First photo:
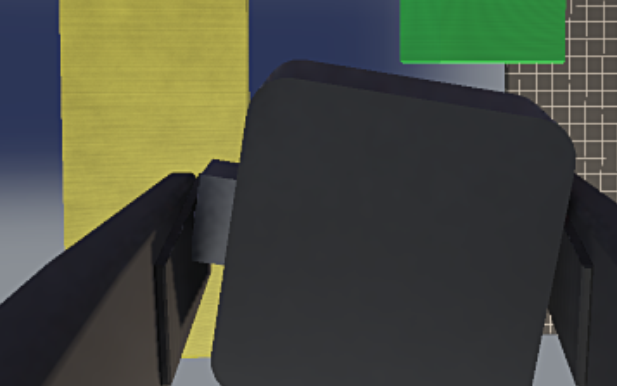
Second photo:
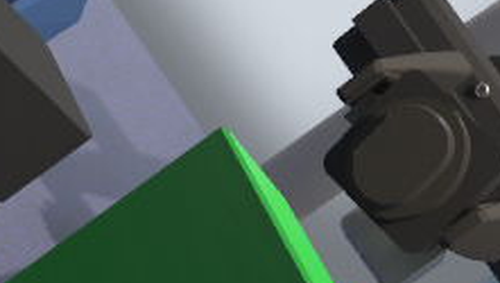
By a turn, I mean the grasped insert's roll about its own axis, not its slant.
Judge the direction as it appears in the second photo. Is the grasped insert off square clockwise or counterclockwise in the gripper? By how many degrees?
Counterclockwise, 9°

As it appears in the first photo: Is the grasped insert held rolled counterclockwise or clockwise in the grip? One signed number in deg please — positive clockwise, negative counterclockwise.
9

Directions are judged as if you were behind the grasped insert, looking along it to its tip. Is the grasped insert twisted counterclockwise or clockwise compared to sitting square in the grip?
Clockwise

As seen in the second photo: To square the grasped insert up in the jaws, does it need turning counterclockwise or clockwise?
Clockwise
